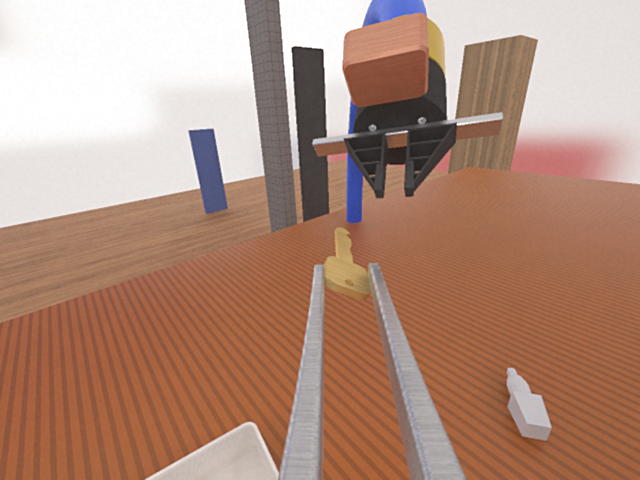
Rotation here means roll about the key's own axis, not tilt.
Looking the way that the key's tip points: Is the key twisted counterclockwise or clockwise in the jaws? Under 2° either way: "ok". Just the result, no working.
Clockwise
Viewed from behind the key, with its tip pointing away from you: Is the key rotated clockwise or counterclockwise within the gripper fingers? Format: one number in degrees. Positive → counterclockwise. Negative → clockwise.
-26
